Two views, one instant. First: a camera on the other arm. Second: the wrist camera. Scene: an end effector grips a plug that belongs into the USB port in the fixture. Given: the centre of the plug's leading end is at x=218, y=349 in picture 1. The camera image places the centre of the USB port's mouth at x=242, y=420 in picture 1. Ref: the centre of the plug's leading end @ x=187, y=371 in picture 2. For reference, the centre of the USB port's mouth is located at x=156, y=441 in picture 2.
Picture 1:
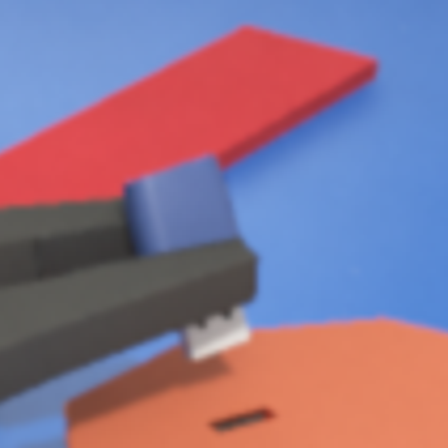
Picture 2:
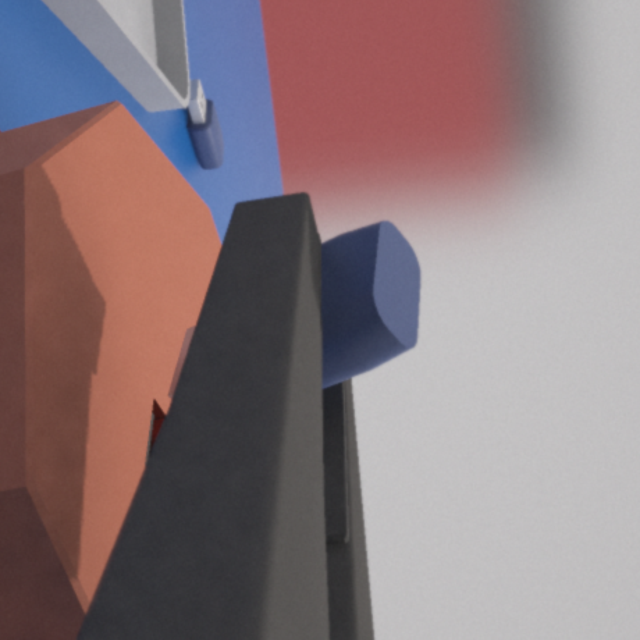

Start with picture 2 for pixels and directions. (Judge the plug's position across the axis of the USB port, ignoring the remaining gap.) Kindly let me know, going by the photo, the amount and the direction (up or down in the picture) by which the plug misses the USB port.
Up, 9 mm

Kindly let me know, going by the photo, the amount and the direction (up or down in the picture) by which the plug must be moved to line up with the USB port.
Down, 9 mm

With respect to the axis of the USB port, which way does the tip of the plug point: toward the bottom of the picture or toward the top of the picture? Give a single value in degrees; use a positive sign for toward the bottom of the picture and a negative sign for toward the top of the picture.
8

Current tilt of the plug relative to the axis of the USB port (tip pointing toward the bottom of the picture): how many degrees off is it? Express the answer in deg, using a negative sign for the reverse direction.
8

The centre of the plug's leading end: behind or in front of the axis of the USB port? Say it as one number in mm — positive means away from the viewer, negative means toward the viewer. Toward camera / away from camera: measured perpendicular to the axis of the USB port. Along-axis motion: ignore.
-8

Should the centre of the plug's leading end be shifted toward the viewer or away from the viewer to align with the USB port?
Away

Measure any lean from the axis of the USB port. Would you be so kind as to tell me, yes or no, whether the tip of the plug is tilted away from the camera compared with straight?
Yes

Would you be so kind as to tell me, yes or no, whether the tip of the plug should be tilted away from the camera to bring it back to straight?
No
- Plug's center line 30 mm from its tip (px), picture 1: x=173, y=188
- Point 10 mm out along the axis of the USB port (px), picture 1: x=242, y=368
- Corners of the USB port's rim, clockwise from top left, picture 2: x=153, y=397, x=167, y=417, x=158, y=488, x=144, y=468
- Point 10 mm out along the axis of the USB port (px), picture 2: x=221, y=428
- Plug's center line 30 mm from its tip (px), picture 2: x=373, y=292
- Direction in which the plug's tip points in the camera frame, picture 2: [-0.80, 0.35, 0.48]
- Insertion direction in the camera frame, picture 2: [-0.96, 0.21, 0.20]
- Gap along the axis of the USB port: 9 mm
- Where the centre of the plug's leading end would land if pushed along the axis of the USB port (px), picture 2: x=123, y=384
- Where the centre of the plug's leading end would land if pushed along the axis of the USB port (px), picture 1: x=219, y=396
